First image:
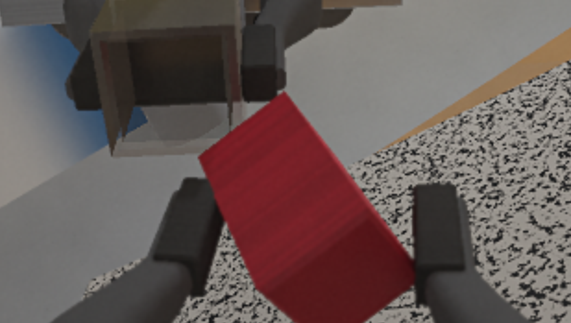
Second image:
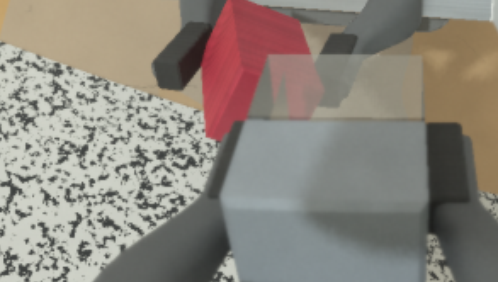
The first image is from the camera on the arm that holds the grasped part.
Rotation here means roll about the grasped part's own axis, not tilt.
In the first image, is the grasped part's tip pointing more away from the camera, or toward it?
away
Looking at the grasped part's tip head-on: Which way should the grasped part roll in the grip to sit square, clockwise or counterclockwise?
counterclockwise
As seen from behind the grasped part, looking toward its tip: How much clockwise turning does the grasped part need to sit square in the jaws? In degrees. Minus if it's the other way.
30
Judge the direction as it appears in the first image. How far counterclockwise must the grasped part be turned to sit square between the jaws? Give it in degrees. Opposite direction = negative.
-30
